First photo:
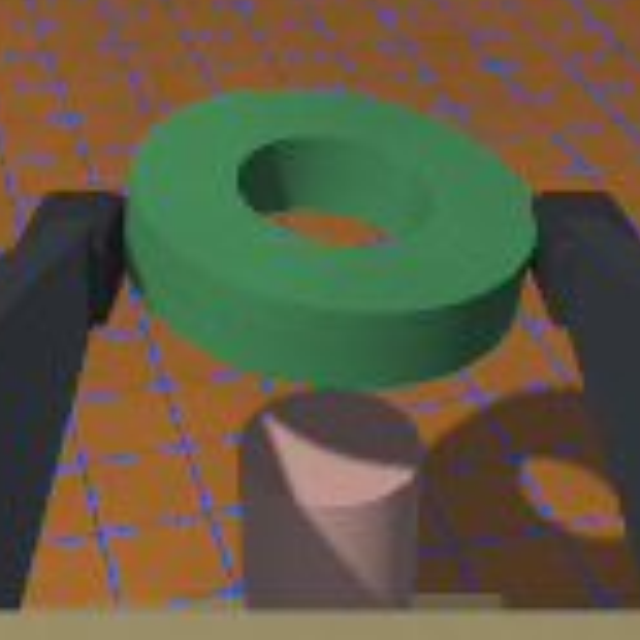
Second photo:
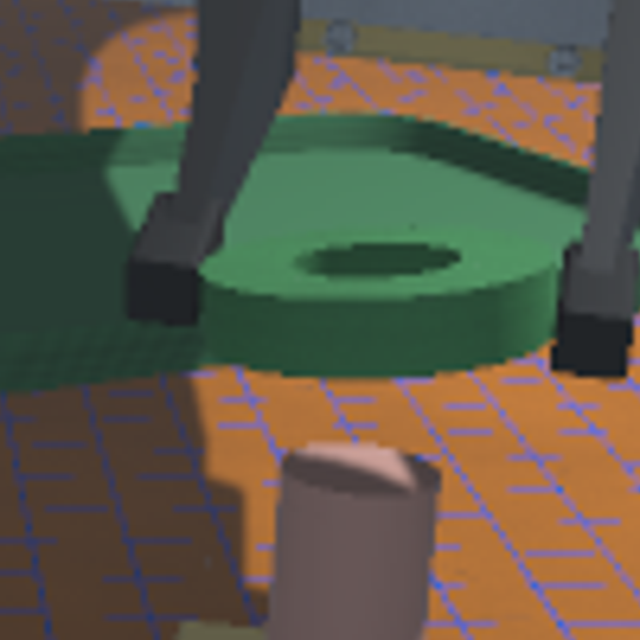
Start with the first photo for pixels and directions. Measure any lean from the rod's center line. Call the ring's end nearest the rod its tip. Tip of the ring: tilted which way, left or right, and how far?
7.2° to the left

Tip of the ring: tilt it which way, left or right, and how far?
7.2° to the right

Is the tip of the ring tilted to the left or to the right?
The tip is tilted to the left.

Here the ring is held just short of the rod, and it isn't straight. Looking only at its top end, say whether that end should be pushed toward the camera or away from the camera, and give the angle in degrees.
Away from the camera, 1.6°

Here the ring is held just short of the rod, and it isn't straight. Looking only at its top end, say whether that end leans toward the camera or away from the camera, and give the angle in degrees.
Toward the camera, 1.6°

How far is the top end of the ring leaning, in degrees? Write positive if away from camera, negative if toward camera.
-1.6°

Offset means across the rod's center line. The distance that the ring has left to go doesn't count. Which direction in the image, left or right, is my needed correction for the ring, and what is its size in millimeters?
Right, 1.3 mm

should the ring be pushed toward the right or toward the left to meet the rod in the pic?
toward the right

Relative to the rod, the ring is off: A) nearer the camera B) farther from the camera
B
